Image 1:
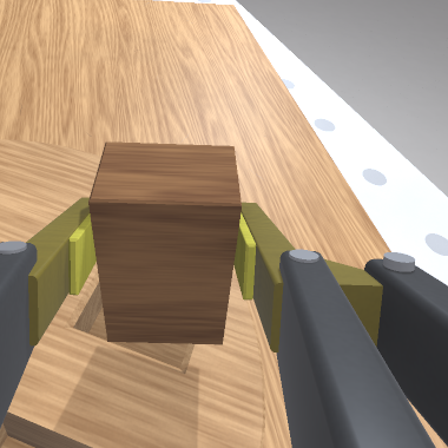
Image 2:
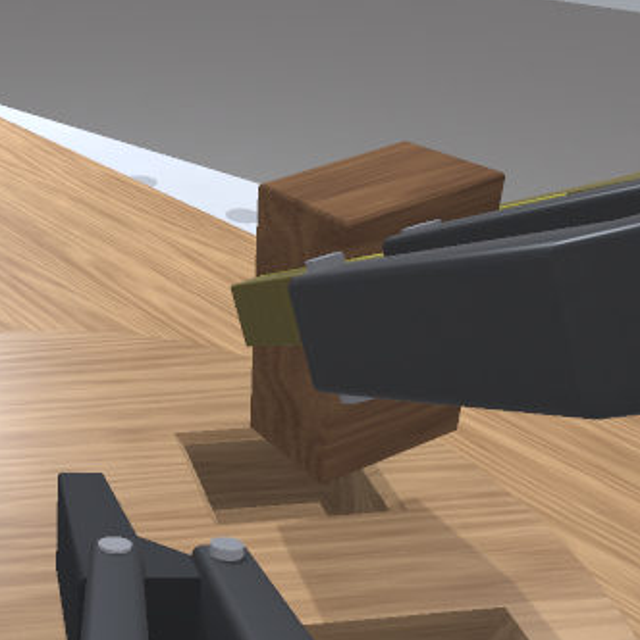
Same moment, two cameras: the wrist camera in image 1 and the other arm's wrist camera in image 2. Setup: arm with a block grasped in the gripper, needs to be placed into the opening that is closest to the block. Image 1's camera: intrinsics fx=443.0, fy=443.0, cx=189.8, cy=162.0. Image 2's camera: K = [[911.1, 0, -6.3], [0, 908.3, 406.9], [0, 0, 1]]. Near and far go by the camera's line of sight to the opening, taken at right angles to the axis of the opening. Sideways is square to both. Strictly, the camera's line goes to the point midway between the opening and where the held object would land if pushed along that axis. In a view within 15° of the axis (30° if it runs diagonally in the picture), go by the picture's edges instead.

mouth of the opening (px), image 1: (141, 308)
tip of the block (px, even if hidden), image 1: (167, 309)
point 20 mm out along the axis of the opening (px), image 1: (146, 273)
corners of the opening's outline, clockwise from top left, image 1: (109, 260), (204, 294), (180, 365), (72, 324)
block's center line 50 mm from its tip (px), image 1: (167, 177)
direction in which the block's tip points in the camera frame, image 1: [-0.03, 0.80, 0.60]
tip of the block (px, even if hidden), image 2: (350, 430)
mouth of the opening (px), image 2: (284, 469)
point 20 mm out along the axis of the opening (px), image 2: (302, 391)
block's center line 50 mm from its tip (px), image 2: (377, 190)
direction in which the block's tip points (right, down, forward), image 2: [0.13, 0.82, 0.56]
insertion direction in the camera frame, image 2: [0.00, 0.81, 0.59]
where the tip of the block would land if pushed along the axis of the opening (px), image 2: (335, 481)
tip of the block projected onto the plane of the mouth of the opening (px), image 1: (162, 332)

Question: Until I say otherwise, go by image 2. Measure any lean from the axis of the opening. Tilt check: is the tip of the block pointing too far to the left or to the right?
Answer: right

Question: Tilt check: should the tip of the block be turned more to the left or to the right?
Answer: left

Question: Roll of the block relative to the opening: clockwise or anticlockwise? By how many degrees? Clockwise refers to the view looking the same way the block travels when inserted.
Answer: anticlockwise, 16.7 deg
